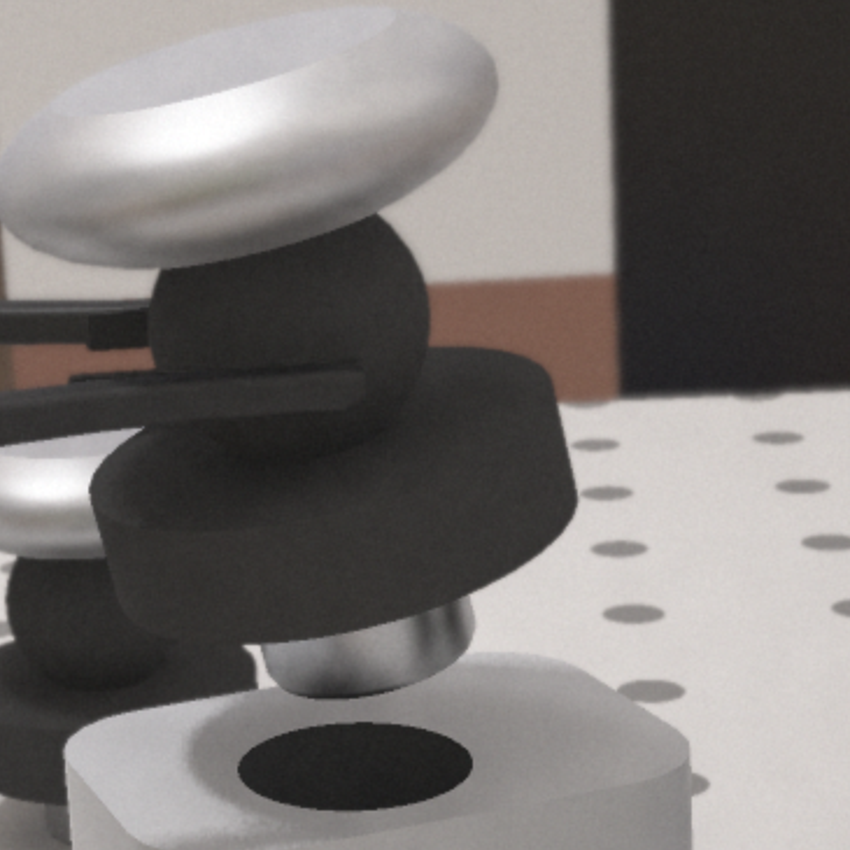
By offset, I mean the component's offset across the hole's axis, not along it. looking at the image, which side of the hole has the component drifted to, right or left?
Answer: right

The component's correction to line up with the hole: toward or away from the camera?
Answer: Toward

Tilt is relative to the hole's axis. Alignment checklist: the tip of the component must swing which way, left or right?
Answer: left

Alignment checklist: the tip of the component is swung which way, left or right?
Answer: right

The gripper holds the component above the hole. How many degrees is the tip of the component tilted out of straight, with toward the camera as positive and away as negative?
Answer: -4°
